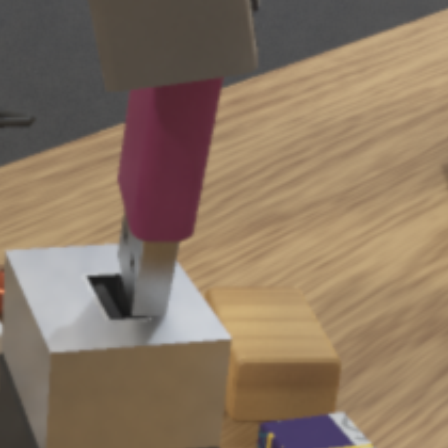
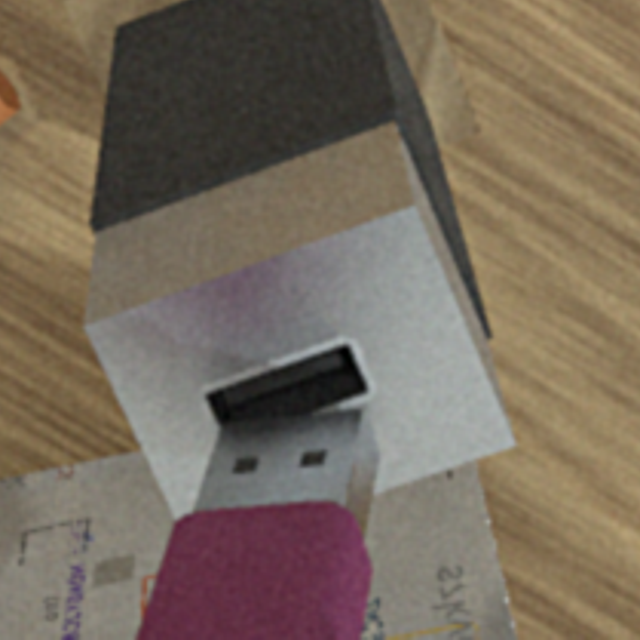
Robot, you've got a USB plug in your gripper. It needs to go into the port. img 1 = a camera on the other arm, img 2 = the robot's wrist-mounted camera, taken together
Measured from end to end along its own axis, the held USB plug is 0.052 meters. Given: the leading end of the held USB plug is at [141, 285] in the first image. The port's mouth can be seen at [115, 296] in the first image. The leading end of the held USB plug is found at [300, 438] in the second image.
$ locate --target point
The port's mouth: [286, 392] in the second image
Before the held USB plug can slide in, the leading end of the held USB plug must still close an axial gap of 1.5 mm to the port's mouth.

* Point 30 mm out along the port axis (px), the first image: [131, 67]
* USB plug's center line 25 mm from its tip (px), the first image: [169, 117]
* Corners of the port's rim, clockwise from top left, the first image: [85, 275], [120, 273], [147, 318], [110, 320]
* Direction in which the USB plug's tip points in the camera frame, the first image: [-0.09, 0.81, 0.58]
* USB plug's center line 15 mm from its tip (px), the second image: [264, 575]
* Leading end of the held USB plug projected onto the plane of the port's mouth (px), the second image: [299, 427]
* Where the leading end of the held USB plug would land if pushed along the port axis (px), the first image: [140, 295]
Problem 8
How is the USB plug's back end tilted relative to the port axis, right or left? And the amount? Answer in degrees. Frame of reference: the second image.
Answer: Left, 13°
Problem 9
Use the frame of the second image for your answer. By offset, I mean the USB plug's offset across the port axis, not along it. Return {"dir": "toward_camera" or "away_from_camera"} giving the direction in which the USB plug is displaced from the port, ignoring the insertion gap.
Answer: {"dir": "away_from_camera"}
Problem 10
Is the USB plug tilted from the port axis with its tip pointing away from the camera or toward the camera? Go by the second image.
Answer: Toward
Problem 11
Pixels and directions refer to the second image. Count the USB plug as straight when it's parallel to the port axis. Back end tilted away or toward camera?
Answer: away
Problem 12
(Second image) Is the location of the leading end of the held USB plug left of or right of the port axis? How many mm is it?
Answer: Right, 0.7 mm
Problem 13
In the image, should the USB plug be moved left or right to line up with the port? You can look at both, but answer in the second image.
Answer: Left
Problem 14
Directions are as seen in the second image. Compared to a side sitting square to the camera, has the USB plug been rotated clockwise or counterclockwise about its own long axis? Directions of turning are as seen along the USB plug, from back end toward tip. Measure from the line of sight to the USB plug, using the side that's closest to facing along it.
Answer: Counterclockwise
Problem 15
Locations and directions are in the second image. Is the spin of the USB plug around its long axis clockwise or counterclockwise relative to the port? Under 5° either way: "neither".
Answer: Clockwise
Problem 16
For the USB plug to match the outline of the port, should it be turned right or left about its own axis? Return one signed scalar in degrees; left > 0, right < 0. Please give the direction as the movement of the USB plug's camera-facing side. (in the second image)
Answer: 6
